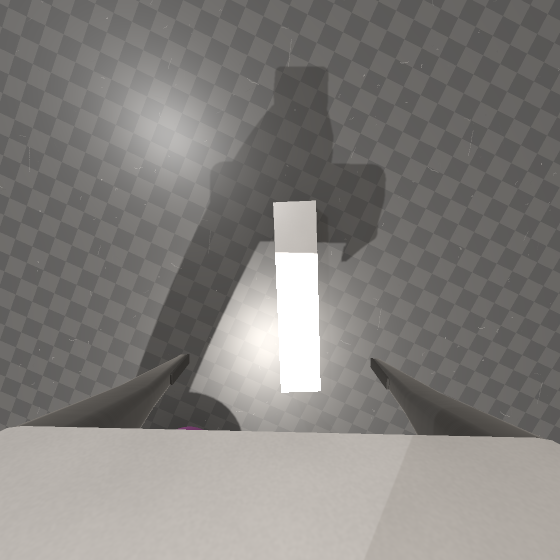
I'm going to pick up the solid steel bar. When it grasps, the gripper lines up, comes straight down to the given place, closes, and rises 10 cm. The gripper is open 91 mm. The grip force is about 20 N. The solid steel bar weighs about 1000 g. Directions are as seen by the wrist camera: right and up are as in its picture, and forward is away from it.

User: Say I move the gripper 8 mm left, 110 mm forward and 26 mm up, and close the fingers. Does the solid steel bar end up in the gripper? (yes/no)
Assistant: yes

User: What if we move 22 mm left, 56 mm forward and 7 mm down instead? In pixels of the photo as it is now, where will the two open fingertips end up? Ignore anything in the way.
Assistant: (182, 346) and (312, 348)

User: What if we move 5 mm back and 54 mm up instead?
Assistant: (186, 250) and (373, 253)

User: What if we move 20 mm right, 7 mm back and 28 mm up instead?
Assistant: (226, 303) and (416, 307)

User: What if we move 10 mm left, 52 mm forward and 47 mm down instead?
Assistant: (198, 406) and (331, 409)

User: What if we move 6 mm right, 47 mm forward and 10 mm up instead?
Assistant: (220, 324) and (356, 327)

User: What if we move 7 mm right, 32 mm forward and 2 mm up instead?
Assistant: (217, 341) and (365, 344)

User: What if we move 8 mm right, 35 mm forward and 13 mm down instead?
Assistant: (219, 364) and (365, 367)

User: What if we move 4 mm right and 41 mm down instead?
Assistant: (198, 440) and (378, 444)
